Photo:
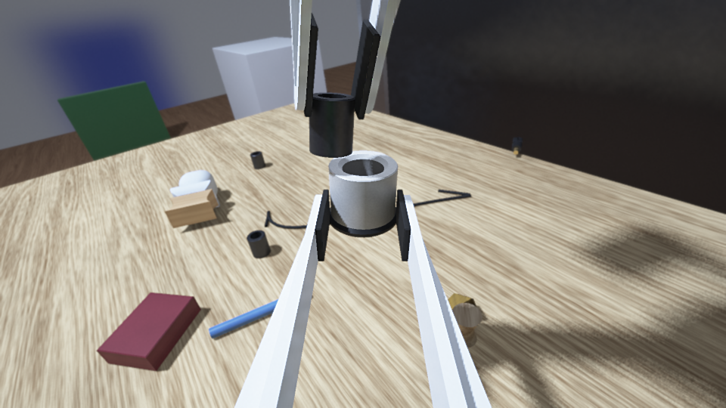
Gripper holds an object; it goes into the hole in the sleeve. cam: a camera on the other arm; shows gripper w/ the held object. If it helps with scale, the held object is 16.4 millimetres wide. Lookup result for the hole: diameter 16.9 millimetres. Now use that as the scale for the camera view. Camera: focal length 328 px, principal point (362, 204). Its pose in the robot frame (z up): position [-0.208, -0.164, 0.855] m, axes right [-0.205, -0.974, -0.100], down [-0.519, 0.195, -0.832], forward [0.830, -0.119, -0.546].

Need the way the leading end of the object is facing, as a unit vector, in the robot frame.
[-0.08, 0.18, -0.98]

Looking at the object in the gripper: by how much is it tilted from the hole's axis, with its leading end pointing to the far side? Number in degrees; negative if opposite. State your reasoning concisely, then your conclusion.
Leading end at (331, 150)
20 mm back along its center line: (332, 96)
If it were straight, that would be at (328, 97)
The difference has a component of 1.5 px to the far side
At about 0.75 px/mm, that's 1.5 / 0.75 = 2.0 mm
Its back end leans asin(2.0 / 20) = 6° that way, so its leading end points to the near side
Answer: -6

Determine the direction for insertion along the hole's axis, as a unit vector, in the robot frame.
[0.01, 0.10, -0.99]

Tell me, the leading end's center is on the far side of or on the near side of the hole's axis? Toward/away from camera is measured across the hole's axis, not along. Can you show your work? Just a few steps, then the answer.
Leading end at (331, 150), hole at (363, 164)
Gap along the axis ≈ 6.7 mm
Pushed straight in, it lands at (331, 166)
Its miss has a component of 2.0 px to the near side
Scale that way ≈ 1.11 px/mm
Offset = 2.0 / 1.11 = 1.8 mm
Answer: Near side
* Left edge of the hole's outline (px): (342, 164)
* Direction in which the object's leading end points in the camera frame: [-0.06, 0.89, 0.44]
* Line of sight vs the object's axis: 73°
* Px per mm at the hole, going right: 2.5
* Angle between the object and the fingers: 18°
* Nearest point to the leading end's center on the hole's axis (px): (363, 148)
